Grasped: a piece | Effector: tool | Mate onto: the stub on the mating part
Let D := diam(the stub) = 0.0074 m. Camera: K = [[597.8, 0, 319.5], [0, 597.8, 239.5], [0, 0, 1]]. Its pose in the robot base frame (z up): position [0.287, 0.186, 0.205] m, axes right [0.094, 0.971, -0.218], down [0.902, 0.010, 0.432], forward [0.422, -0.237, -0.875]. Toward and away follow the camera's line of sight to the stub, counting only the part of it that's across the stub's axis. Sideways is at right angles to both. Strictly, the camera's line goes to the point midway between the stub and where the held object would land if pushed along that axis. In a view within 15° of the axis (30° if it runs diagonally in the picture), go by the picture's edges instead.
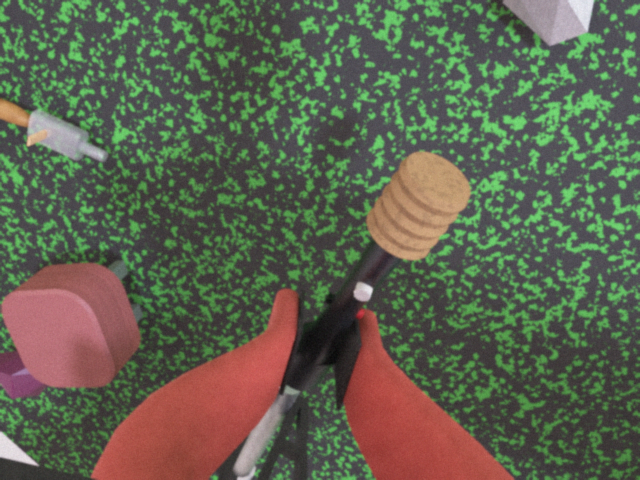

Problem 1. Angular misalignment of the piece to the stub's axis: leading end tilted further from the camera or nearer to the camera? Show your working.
If it were straight, the piece would be seen about 33° from end-on
It's seen about 36° from end-on
Its tail end leans 36 - 33 = 3° further from the camera, so its leading end points nearer to the camera
=> Nearer

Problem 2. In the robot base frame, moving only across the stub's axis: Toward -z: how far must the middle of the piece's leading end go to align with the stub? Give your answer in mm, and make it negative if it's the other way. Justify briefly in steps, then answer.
Move to the right ≈ -0.4 mm, along [0.50, 0.86, 0.09]
Move further from the camera ≈ 7.8 mm, along [-0.20, 0.22, -0.95]
z: -0.4 × 0.09 + 7.8 × -0.95 = -7.4 mm
=> +7.4

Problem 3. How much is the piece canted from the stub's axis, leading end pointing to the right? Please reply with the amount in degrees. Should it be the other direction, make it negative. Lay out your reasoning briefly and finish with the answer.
Leading end at [298, 370]
50 mm back along its center line: [391, 242]
If it were straight, that would be at [372, 242]
The difference has a component of 16.7 px to the right
At about 5.29 px/mm, that's 16.7 / 5.29 = 3.2 mm
Its tail end leans asin(3.2 / 50) = 4° that way, so its leading end points to the left
=> -4

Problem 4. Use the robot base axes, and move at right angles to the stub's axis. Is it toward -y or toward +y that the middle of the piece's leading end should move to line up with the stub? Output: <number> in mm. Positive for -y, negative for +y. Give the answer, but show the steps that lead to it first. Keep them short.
Move to the right ≈ -0.4 mm, along [0.50, 0.86, 0.09]
Move further from the camera ≈ 7.8 mm, along [-0.20, 0.22, -0.95]
y: -0.4 × 0.86 + 7.8 × 0.22 = 1.4 mm
=> -1.4

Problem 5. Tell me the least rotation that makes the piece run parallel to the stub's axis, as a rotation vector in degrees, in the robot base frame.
[2, 2, 4]

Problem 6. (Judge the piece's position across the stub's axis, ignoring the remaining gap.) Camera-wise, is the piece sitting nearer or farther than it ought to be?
nearer

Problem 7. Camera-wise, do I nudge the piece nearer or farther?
farther

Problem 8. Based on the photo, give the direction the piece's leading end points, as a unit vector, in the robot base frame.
[0.82, -0.52, -0.23]
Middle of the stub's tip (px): [290, 382]
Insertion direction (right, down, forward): [-0.30, 0.63, 0.71]

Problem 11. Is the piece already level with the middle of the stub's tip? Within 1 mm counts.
No
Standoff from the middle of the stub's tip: 19.7 mm
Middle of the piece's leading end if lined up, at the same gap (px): [310, 346]
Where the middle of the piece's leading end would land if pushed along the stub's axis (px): [278, 404]
